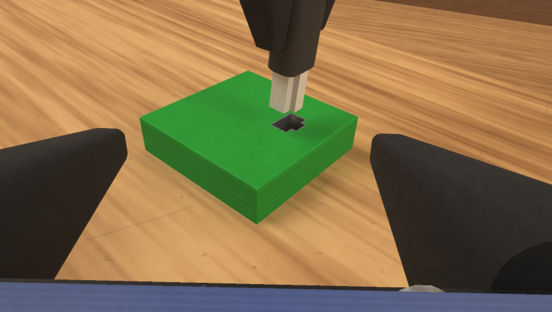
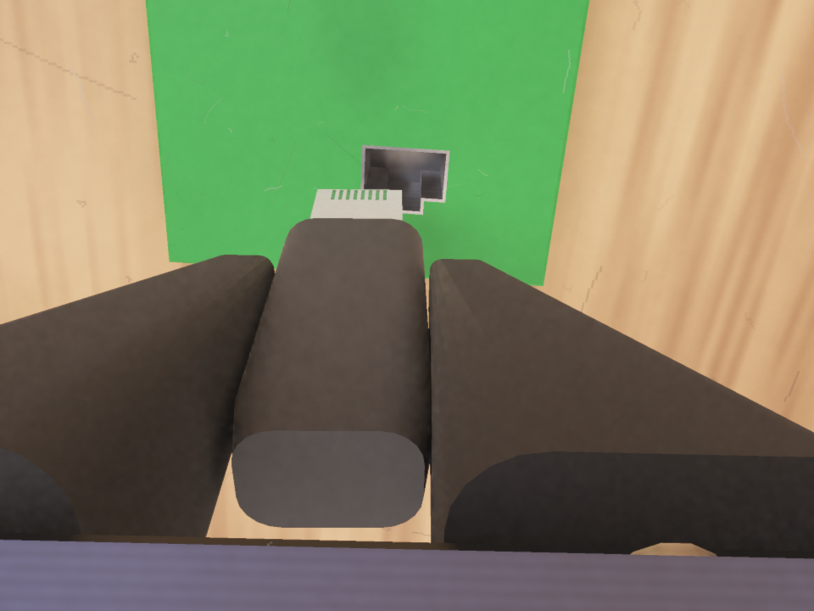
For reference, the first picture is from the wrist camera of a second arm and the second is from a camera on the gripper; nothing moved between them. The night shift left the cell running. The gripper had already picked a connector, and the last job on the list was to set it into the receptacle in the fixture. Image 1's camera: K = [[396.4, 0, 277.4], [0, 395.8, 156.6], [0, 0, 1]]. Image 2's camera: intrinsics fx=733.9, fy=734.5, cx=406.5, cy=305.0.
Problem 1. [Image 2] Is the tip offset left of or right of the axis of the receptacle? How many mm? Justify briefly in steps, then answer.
Tip at [360, 211], receptacle at [404, 174]
Gap along the axis ≈ 11.1 mm
Pushed straight in, it lands at [365, 186]
Its miss has a component of 36.2 px left
Scale that way ≈ 6.54 px/mm
Offset = 36.2 / 6.54 = 5.5 mm
Final answer: 5.5 mm left

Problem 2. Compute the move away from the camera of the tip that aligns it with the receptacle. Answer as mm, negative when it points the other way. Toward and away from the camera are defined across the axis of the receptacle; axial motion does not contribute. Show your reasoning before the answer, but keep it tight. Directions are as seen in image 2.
Image 2: tip at [360, 211], receptacle at [404, 174]
Image 1: tip at [285, 105], receptacle at [288, 122]
Let g be the gap along the axis, d the offset away from image 2's camera, and s the offset to the right in image 2
s ≈ -5.5 mm
In image 2 it looks 5.6 mm out along the axis: 0.29 g + 0.95 d + 0.08 s = 5.6
In image 1 it looks 6.2 mm out along the axis: 0.85 g - 0.35 d + 0.39 s = 6.2
Solving: g = 11.0 mm, d = 3.0 mm
Final answer: -3.0

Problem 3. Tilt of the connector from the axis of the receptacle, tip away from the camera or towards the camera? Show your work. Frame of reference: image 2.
Tip at [360, 211]
50 mm back along its center line: [332, 452]
If it were straight, that would be at [312, 421]
The difference has a component of 28.1 px away from the camera
At about 10.03 px/mm, that's 28.1 / 10.03 = 2.8 mm
Its back end leans asin(2.8 / 50) = 3° that way, so its tip points towards the camera
Final answer: towards

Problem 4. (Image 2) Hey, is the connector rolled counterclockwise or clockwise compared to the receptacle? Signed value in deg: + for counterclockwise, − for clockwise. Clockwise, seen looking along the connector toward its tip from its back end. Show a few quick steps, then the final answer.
Across its tip, its midline runs from [319, 210] to [401, 211]
Matched to the receptacle, that would run from [318, 208] to [401, 213]
So it's rolled about 3° counterclockwise
Final answer: 3

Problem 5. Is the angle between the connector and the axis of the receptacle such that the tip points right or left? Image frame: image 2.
left

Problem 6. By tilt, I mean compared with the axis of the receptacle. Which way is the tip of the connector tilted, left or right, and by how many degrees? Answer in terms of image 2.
Left, 2 degrees

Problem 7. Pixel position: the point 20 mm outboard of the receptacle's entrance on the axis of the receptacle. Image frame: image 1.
[292, 75]

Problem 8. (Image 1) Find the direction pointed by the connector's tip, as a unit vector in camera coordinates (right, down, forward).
[-0.11, 0.79, 0.61]

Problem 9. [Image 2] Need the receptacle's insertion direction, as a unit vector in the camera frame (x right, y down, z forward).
[0.02, -0.45, 0.89]

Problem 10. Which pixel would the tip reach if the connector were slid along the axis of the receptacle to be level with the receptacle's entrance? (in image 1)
[284, 130]
